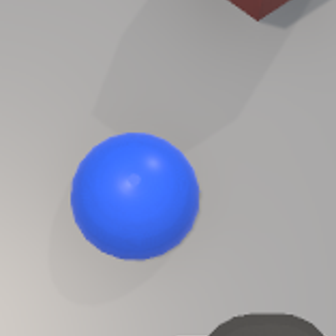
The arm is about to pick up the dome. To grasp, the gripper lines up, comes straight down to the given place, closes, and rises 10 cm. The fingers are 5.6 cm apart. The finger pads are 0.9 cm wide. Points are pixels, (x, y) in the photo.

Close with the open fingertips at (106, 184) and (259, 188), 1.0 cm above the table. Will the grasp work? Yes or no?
No
